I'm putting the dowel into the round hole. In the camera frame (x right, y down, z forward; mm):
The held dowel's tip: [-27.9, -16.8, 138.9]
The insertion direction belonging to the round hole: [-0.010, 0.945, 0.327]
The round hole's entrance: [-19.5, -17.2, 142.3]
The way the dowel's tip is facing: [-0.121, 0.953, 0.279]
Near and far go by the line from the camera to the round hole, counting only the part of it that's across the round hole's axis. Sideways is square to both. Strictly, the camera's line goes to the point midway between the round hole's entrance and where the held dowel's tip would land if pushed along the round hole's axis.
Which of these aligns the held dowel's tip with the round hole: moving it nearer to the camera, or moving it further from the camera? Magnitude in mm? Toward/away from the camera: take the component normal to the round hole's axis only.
2 mm further

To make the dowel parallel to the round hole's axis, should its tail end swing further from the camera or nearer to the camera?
Nearer

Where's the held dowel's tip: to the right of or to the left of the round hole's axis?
Left

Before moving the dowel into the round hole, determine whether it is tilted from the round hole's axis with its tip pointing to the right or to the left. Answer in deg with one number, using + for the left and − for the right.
7
